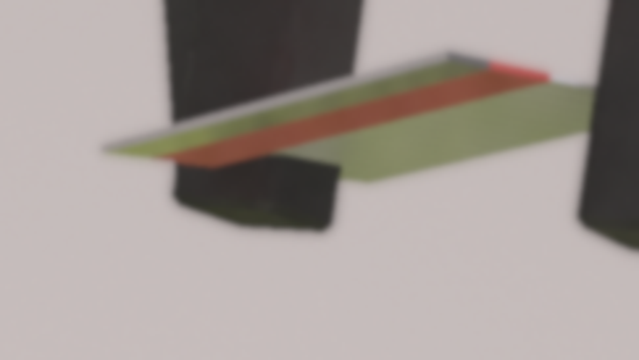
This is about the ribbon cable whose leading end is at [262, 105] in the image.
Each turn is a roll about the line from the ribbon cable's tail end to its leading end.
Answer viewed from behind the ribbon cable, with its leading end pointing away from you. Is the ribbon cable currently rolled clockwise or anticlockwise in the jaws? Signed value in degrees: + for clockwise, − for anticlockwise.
13
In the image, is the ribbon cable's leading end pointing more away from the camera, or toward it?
toward
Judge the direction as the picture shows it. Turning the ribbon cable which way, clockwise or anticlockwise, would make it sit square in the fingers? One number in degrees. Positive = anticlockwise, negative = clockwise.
-13
